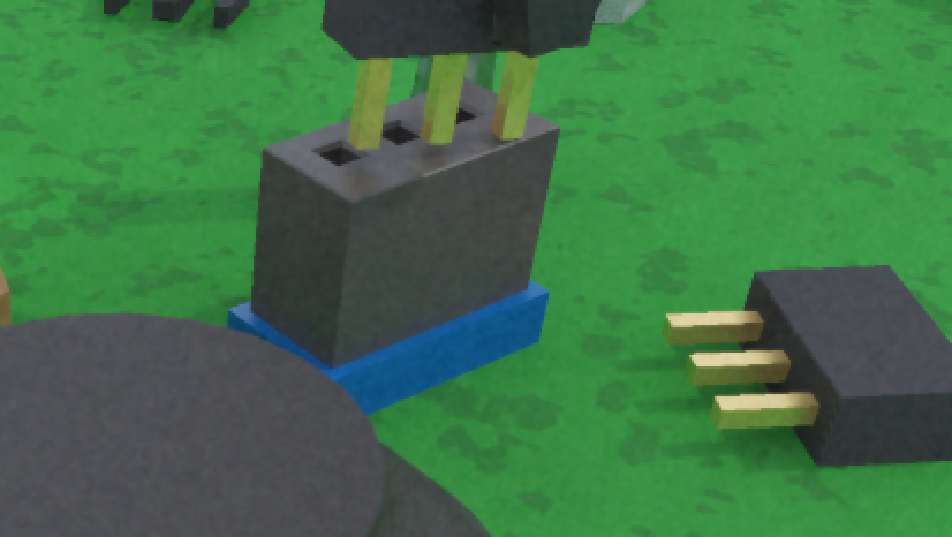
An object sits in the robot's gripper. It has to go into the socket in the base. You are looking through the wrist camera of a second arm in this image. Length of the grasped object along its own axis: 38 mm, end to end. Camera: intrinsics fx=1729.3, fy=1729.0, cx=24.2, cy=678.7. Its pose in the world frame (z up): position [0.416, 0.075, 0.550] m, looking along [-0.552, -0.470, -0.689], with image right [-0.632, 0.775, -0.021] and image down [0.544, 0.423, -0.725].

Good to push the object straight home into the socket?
No. Swing the object's top 5.8° closer to the camera, pivoting on its leading end. Twist it 18.3° counterclockwise, as seen from its top. Shift the object 5.6 mm left and 4.3 mm farther from the camera. Then slide it straight in.
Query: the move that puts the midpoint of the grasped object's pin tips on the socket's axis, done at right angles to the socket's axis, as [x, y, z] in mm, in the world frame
[-1.4, -6.9, 0.0]
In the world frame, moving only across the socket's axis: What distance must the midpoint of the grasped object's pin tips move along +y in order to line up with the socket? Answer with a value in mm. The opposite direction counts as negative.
-6.9
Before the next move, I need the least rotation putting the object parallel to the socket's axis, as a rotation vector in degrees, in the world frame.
[-1, 6, 0]
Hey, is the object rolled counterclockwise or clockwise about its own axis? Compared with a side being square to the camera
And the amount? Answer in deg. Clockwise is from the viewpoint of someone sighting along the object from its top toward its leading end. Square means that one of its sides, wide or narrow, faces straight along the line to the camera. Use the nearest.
counterclockwise, 28.8°
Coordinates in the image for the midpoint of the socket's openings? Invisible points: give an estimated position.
(399, 131)
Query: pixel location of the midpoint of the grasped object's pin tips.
(435, 139)
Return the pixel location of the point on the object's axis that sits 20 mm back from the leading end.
(460, 5)
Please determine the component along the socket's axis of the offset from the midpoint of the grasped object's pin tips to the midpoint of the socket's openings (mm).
1.3 mm
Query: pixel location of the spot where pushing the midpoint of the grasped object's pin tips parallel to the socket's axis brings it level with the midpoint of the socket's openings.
(434, 147)
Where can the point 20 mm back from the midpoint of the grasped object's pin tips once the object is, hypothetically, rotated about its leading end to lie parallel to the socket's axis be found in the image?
(454, 10)
